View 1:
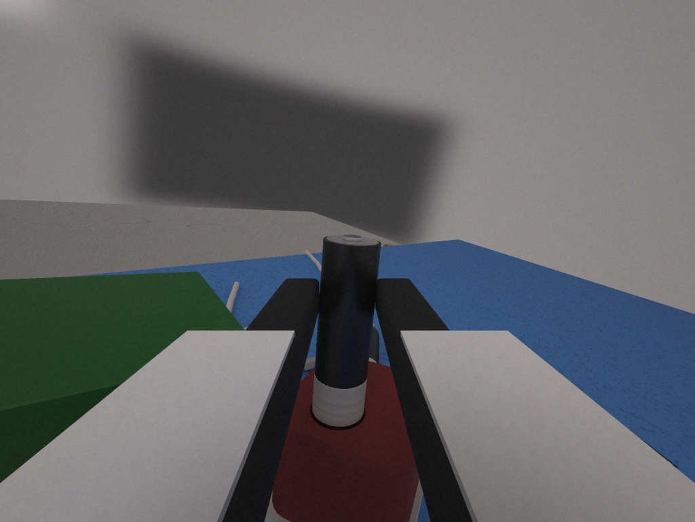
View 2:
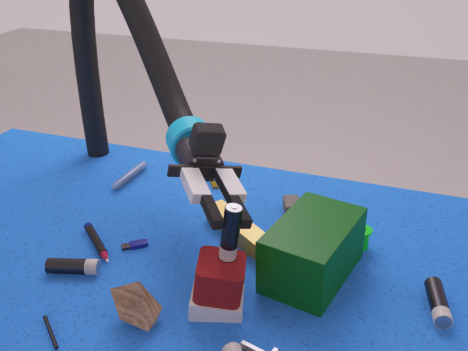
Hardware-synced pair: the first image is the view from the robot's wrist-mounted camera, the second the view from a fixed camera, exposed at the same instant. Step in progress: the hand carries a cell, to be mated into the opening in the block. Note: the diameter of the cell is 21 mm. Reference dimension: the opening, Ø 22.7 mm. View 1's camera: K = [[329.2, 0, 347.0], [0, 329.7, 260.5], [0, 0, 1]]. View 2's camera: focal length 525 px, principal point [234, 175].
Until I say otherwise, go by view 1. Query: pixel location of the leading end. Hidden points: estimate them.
[337, 409]
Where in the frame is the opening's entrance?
[337, 409]
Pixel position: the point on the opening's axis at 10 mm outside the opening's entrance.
[339, 388]
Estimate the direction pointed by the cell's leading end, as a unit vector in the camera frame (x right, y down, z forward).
[-0.08, 0.97, 0.23]
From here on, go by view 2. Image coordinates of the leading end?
[227, 256]
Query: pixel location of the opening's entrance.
[227, 256]
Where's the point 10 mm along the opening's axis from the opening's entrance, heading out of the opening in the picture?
[228, 250]
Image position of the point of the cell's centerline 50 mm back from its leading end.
[232, 222]
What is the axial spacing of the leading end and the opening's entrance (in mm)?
0.2 mm
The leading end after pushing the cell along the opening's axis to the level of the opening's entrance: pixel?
[227, 256]
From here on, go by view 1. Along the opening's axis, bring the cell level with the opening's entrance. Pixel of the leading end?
[337, 409]
